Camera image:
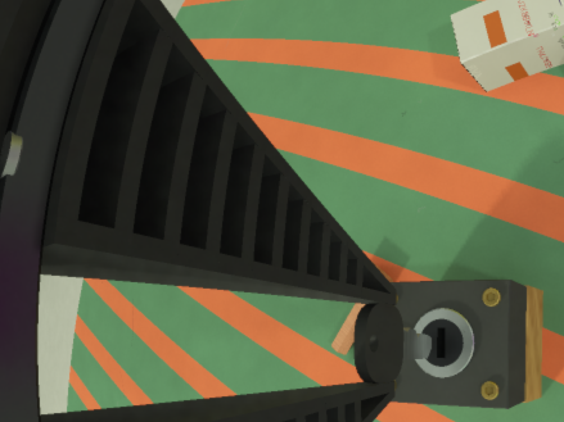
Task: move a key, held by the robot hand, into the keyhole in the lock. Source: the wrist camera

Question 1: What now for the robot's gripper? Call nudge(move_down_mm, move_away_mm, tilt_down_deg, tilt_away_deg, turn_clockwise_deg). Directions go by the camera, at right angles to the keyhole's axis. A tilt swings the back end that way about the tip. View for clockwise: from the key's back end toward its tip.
nudge(0.0, 0.3, 0, 0, 0)
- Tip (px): [428, 342]
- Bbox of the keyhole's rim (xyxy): [436, 327, 445, 358]
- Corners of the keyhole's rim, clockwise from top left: [437, 327], [445, 327], [444, 358], [436, 357]
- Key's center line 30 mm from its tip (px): [376, 343]
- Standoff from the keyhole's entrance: 10 mm
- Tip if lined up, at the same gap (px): [427, 342]
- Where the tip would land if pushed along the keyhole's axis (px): [442, 342]
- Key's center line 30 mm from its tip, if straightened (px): [376, 342]
